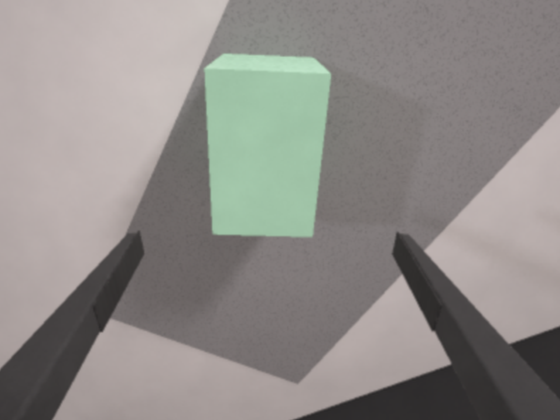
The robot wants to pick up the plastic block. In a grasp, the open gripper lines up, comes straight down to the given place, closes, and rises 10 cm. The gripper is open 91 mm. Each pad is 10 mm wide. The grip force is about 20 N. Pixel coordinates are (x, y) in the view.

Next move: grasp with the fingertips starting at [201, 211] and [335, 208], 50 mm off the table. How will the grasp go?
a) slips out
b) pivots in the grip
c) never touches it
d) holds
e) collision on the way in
d
